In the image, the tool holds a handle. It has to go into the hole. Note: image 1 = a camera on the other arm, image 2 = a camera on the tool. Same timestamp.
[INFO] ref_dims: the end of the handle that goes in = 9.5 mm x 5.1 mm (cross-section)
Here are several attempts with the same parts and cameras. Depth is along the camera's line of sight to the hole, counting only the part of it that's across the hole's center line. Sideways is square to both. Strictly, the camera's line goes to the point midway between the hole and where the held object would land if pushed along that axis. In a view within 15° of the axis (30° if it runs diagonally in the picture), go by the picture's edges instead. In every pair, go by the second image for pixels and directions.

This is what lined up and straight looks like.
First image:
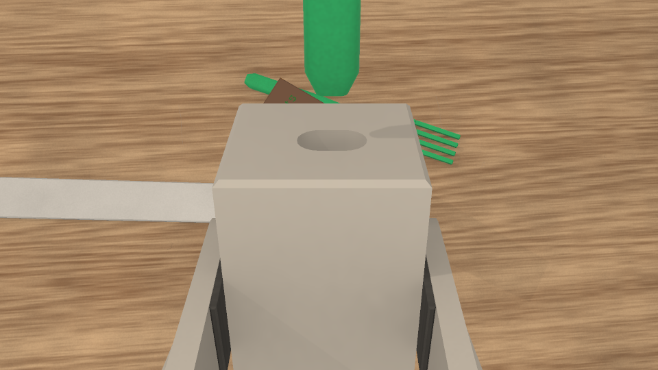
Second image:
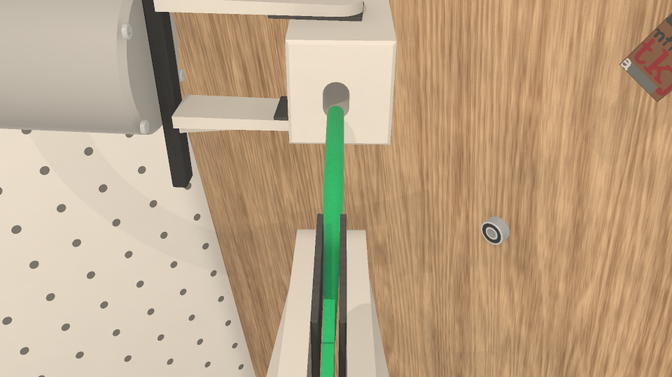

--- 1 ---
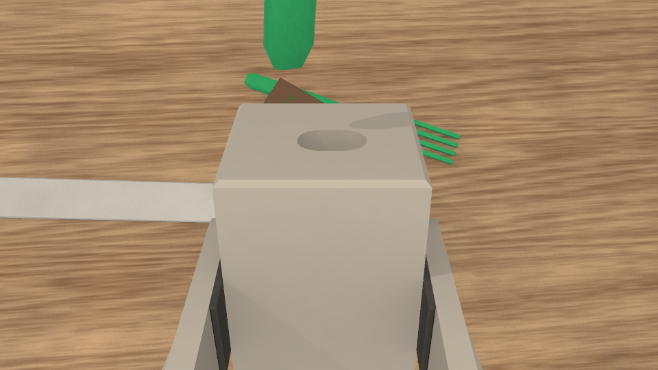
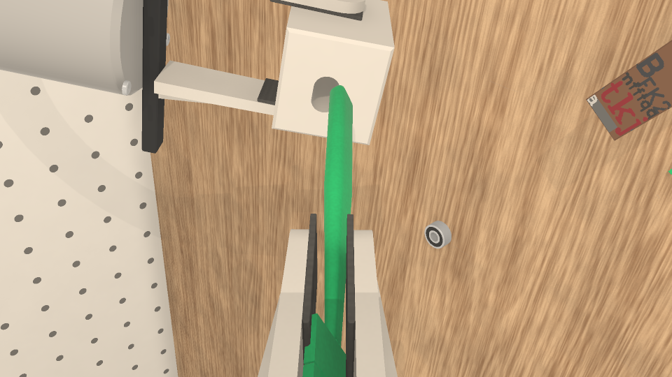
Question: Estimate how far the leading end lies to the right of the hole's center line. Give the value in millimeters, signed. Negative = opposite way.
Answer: 5
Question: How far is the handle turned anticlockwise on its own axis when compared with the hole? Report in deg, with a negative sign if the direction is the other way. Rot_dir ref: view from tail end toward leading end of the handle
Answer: 34
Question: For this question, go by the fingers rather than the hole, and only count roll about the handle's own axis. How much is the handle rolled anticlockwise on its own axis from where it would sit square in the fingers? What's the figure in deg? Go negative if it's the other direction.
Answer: 24
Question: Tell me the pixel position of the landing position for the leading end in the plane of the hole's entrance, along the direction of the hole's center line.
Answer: [341, 74]
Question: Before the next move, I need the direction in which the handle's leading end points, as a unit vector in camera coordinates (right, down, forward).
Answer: [0.02, -0.64, 0.77]
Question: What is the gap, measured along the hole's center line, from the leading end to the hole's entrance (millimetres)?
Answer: 13 mm

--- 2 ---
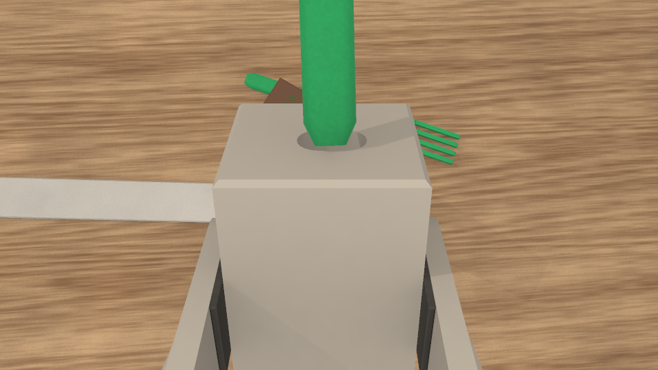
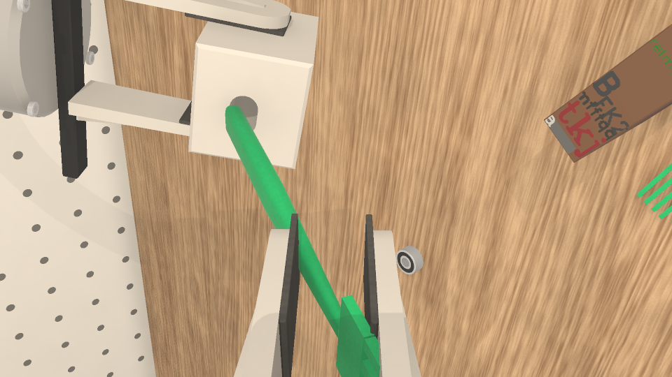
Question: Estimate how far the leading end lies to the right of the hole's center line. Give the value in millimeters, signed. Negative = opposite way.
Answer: -4
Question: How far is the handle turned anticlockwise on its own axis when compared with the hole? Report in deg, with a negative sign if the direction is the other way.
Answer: 8
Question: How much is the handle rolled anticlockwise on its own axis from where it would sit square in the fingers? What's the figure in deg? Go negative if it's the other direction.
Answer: -3
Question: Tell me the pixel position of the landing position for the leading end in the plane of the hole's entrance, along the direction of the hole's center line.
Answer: [231, 112]
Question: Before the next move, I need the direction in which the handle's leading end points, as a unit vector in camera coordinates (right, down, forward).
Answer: [-0.36, -0.55, 0.75]
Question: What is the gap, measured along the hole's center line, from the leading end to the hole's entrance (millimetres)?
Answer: 1 mm

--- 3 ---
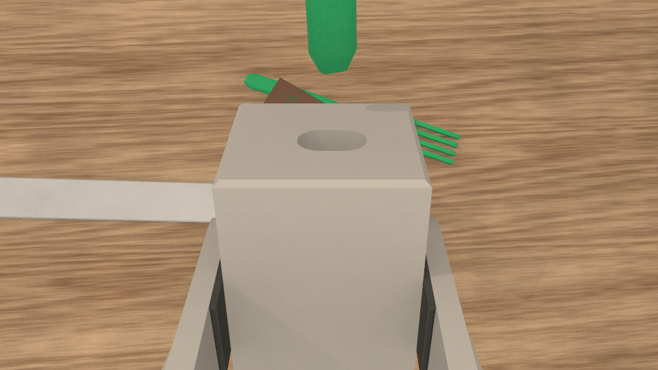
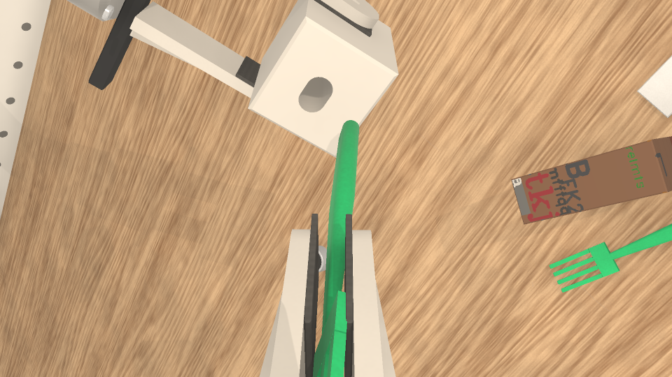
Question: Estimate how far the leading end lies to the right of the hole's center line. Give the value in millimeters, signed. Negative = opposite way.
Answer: 11
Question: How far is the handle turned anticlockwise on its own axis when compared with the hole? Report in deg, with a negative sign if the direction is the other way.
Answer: 17
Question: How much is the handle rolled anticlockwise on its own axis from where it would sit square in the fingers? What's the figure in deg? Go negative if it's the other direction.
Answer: -16
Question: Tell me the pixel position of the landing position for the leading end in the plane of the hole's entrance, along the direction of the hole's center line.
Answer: [349, 115]
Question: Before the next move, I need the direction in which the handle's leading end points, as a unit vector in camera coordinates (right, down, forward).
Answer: [0.05, -0.49, 0.87]
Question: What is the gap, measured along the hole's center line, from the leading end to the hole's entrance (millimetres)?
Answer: 9 mm
